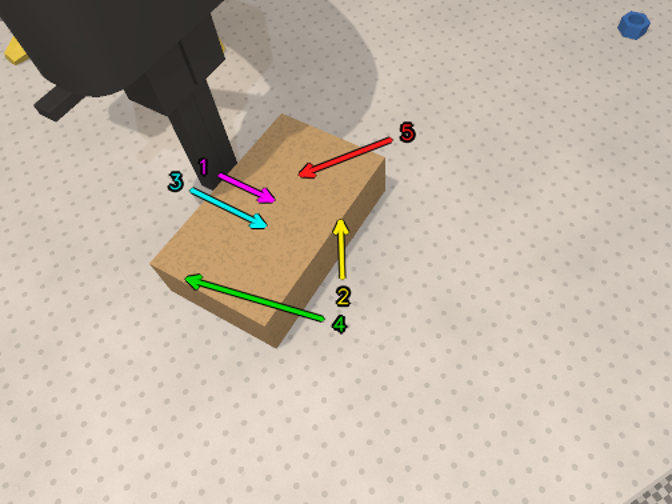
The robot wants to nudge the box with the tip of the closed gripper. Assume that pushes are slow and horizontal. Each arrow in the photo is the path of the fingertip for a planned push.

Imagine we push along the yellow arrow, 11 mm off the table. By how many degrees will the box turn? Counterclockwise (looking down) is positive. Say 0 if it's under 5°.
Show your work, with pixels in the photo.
The push goes from (342, 277) to (340, 221).
In the photo, it goes mostly up.
The center of mass is at (279, 223). Projected to the push's height, it's at (280, 228).
The push's line passes right of the center of mass.
Pushing up, right of the center of mass, turns it counterclockwise.
Answer: 12
